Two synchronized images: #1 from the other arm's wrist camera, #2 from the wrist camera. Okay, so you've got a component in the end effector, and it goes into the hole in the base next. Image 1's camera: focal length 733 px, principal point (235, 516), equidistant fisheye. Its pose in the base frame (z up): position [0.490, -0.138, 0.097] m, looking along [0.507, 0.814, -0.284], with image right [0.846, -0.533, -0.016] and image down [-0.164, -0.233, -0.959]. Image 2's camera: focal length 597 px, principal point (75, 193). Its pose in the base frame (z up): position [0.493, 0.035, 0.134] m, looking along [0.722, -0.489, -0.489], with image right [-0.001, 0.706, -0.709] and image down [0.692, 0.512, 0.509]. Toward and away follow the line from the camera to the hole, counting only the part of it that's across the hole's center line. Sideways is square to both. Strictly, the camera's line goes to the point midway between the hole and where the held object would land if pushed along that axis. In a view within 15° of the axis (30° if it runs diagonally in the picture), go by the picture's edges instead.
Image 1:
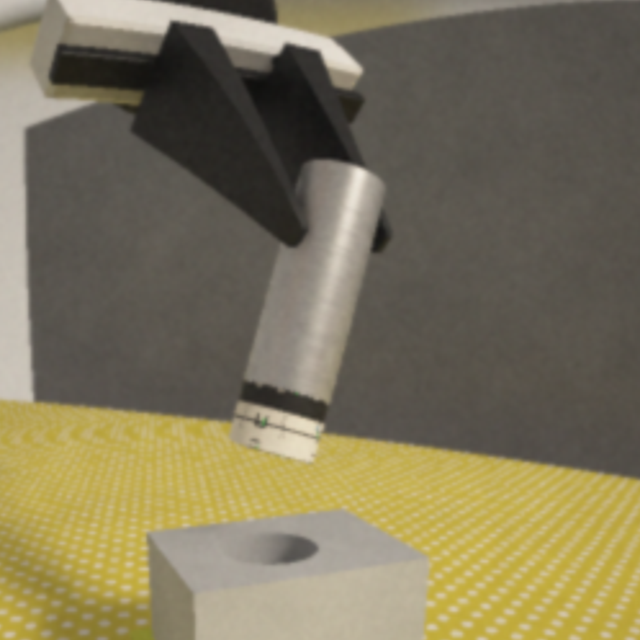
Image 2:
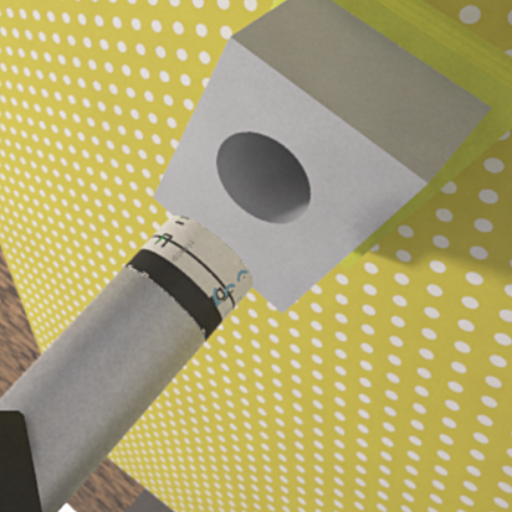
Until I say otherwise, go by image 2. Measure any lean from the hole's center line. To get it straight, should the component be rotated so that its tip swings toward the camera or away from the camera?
Away from the camera
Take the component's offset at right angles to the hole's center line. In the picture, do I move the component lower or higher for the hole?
Move it higher in the picture.
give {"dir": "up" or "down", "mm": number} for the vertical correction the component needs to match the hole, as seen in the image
{"dir": "up", "mm": 4.1}
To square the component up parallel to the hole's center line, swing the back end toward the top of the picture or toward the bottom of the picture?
Up
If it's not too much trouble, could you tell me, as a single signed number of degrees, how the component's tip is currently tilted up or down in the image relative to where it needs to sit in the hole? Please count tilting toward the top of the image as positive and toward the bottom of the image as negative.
+5°
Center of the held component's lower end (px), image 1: (270, 452)
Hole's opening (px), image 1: (270, 547)
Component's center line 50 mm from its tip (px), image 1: (324, 251)
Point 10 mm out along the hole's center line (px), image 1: (269, 507)
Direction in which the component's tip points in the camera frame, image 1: [-0.26, 0.96, 0.13]
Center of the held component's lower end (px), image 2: (210, 251)
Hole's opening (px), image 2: (260, 178)
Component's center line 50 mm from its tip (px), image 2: (35, 446)
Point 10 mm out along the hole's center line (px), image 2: (234, 202)
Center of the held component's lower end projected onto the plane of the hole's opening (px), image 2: (271, 194)
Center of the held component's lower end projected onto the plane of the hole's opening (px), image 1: (270, 542)
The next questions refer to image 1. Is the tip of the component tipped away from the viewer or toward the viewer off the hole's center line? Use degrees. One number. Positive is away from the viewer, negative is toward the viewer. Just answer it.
-10
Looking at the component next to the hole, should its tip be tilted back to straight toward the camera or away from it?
Its tip should be tilted back away from the camera.
